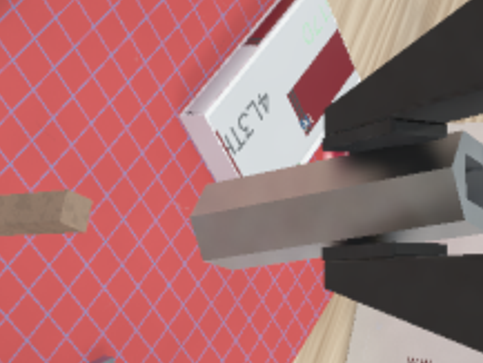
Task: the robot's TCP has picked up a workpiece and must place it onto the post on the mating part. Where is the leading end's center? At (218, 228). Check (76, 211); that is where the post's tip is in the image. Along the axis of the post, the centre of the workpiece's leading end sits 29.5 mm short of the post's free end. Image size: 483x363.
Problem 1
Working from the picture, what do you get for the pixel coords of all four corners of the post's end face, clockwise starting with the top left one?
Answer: (66, 188), (92, 200), (85, 233), (59, 222)
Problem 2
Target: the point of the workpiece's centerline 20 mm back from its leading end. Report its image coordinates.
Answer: (315, 210)
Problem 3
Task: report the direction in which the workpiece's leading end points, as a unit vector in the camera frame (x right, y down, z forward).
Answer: [-0.83, 0.11, 0.54]
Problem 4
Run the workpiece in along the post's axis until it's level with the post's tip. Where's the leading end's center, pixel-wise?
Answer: (96, 233)
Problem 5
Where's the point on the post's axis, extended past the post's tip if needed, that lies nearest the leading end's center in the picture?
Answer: (198, 203)
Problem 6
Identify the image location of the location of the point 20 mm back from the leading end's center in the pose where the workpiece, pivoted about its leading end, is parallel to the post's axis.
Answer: (315, 223)
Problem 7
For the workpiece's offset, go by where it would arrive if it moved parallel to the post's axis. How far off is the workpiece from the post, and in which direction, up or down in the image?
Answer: 4 mm down
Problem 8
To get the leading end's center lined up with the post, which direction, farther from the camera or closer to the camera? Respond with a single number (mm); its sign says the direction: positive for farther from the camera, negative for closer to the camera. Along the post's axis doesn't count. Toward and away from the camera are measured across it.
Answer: -5
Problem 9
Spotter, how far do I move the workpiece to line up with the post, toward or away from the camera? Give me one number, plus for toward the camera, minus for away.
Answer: +5 mm
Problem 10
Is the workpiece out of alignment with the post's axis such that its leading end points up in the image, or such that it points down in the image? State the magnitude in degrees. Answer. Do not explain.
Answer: 6° down
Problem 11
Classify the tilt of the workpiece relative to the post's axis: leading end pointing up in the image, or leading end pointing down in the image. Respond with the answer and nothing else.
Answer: down
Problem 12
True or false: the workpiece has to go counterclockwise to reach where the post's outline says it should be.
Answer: False.
